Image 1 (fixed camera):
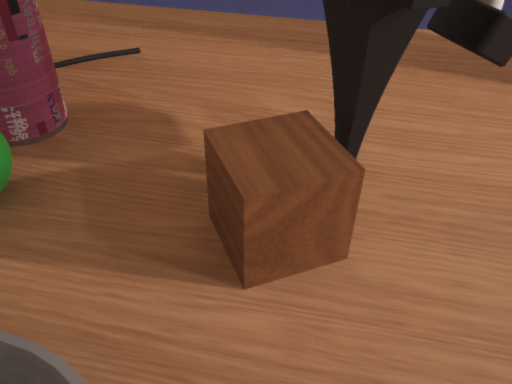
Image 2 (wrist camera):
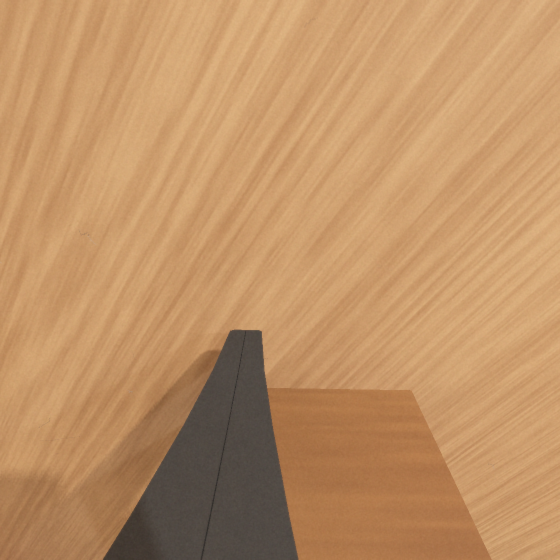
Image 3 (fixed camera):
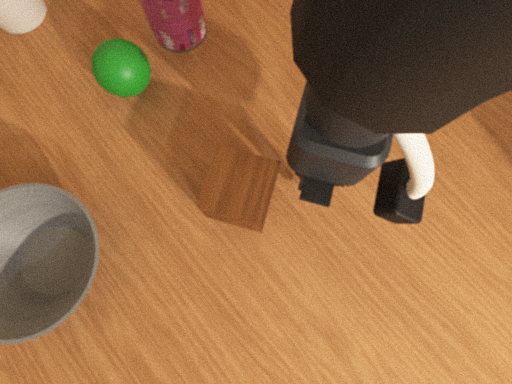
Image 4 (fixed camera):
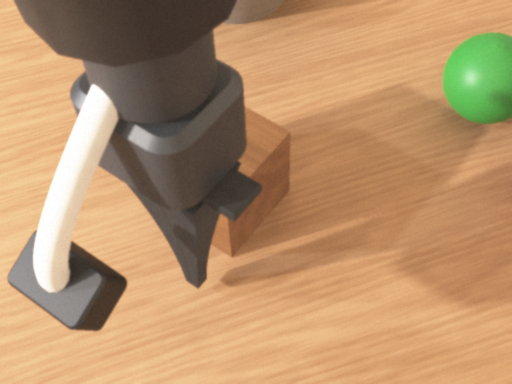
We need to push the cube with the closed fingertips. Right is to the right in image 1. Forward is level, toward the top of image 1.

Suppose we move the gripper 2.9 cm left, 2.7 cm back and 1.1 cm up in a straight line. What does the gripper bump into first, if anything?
The cube
